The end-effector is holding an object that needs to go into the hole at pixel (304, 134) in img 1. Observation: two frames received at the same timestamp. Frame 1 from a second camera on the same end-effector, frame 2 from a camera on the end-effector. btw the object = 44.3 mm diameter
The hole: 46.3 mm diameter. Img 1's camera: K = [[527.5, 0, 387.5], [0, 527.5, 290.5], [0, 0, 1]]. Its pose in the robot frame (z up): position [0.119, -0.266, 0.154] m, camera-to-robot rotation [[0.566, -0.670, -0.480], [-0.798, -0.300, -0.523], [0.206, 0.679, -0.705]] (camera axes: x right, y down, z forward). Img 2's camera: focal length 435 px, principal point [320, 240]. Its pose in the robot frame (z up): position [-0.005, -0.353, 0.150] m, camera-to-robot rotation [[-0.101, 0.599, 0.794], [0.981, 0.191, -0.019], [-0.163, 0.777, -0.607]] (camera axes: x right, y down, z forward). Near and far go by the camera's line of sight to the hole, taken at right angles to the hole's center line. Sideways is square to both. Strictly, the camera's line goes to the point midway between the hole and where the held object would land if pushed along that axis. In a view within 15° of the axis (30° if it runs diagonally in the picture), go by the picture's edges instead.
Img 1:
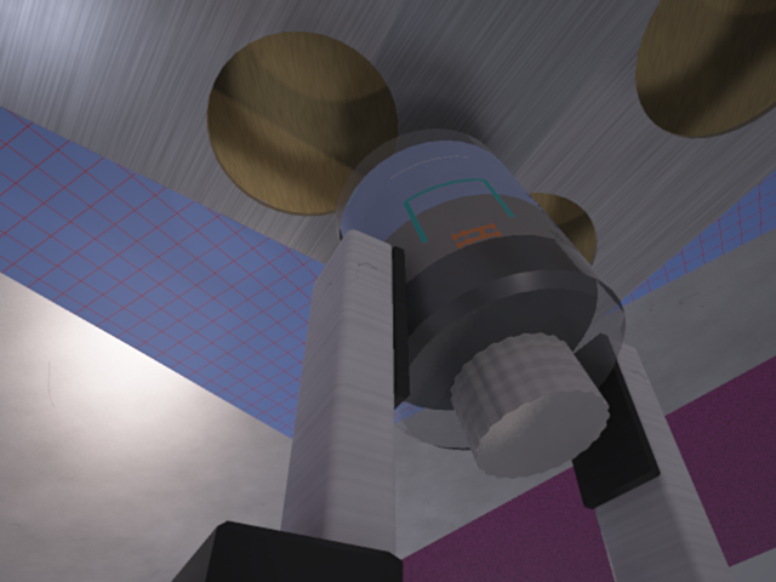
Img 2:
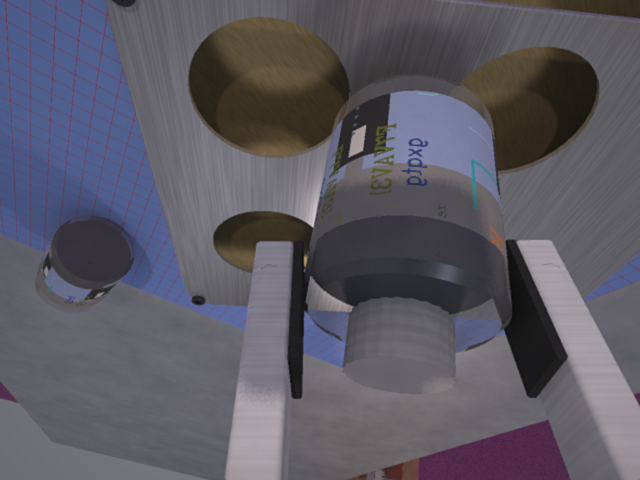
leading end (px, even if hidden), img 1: [420, 210]
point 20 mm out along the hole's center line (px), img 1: [300, 170]
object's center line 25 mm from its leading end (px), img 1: [452, 269]
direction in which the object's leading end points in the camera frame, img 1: [-0.23, -0.63, 0.75]
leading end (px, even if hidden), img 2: [409, 137]
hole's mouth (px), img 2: [513, 119]
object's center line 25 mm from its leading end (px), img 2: [406, 205]
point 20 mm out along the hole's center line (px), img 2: [532, 166]
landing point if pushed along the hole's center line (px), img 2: [406, 116]
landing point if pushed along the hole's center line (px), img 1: [416, 191]

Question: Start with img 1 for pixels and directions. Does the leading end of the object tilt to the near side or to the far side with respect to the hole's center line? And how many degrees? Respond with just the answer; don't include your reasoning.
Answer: 2° to the near side

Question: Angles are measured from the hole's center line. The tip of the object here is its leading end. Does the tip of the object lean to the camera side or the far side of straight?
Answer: It leans to the camera side, by 2°.

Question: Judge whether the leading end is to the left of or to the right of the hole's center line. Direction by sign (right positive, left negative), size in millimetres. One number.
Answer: 26.9

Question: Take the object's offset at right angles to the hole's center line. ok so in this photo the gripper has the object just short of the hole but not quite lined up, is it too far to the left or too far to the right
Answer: too far to the right

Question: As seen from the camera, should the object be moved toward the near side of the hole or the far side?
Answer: near

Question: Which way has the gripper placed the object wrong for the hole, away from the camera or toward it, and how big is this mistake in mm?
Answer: Away from the camera, 18.4 mm.

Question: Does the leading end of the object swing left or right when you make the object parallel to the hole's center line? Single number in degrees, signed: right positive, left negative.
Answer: 9

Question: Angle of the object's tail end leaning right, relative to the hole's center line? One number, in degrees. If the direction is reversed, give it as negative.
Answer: 9
